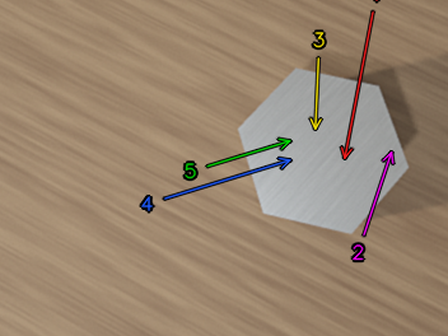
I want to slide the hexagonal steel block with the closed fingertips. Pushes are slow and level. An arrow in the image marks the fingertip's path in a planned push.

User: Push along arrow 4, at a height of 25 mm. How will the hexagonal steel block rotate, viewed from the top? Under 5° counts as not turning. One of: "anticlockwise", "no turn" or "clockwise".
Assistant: no turn
